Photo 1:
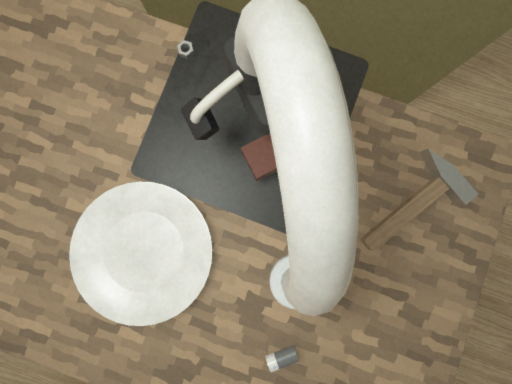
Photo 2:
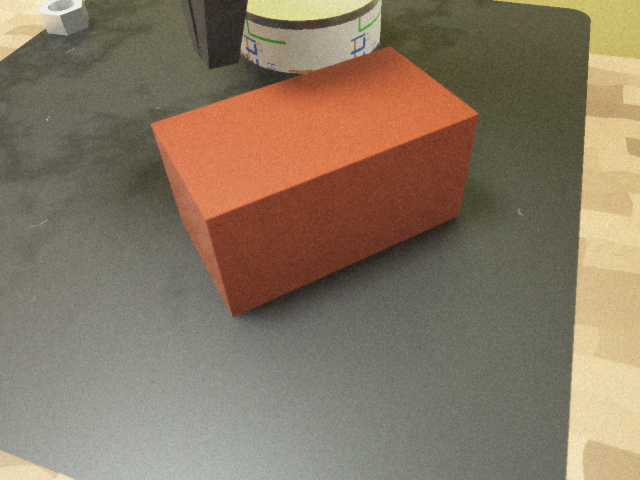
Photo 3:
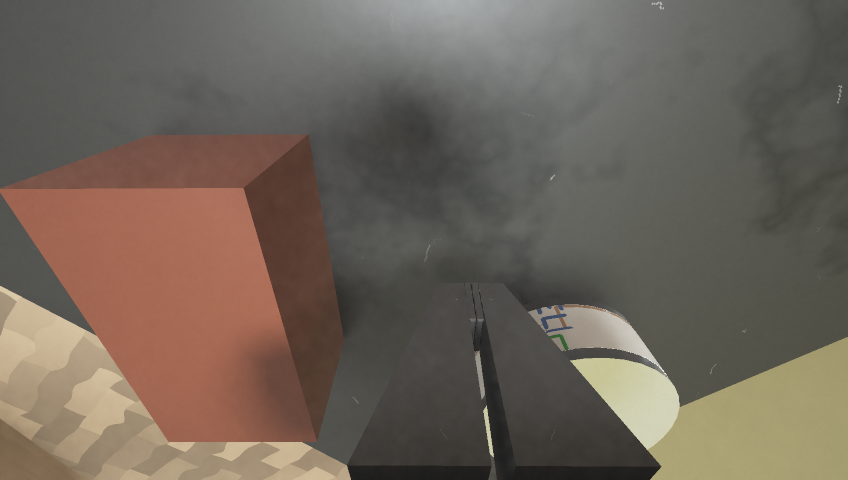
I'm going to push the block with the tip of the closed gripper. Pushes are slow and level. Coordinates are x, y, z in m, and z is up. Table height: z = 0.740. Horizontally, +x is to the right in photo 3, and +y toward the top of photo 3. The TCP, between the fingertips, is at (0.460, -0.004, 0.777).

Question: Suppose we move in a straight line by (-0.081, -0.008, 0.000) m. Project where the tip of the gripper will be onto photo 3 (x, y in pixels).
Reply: (230, 314)

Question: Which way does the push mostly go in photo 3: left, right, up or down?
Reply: left

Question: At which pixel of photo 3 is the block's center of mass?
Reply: (236, 293)

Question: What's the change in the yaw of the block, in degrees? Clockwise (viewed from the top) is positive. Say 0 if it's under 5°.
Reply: 0

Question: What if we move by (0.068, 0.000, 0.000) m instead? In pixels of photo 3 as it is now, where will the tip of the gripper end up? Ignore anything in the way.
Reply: (677, 297)

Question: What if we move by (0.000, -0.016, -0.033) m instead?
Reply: (458, 276)

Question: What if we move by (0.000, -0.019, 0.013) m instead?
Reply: (469, 370)
